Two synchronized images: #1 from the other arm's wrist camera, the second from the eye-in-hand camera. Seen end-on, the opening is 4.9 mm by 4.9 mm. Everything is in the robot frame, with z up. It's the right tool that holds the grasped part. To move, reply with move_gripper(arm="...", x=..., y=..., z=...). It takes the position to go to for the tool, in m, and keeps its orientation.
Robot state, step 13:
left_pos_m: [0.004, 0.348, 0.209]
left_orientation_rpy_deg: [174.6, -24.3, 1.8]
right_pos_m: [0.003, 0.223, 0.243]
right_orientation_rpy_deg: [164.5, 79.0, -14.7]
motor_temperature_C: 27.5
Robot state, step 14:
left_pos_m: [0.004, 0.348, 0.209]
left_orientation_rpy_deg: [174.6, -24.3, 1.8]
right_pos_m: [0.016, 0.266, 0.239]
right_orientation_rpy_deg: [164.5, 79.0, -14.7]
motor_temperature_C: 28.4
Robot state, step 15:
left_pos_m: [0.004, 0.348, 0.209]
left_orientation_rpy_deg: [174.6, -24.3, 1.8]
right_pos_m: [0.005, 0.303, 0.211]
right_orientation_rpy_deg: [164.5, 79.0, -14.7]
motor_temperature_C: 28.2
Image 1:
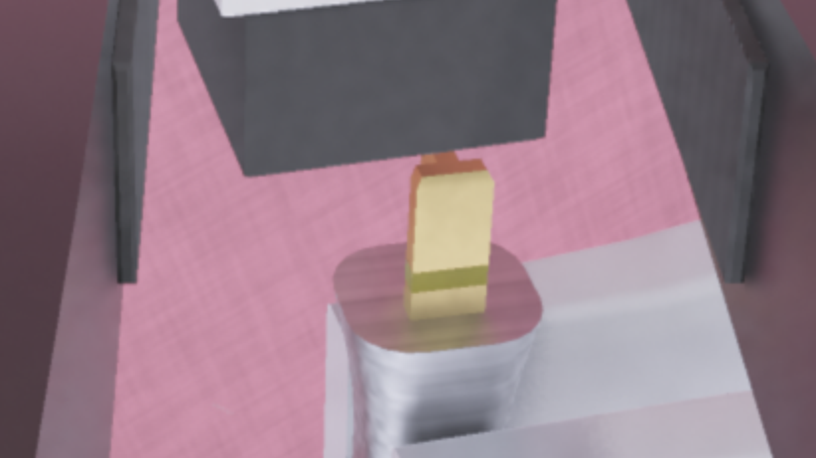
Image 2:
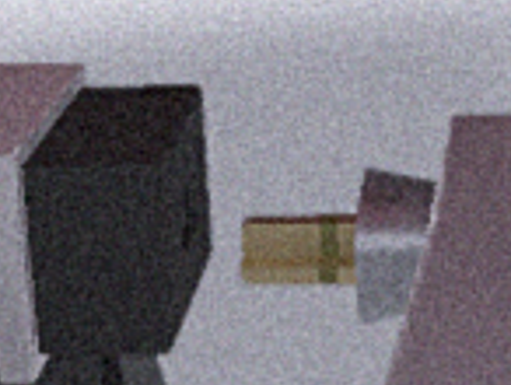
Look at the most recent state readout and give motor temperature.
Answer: 28.2 C

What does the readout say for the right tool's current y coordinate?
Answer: 0.303 m
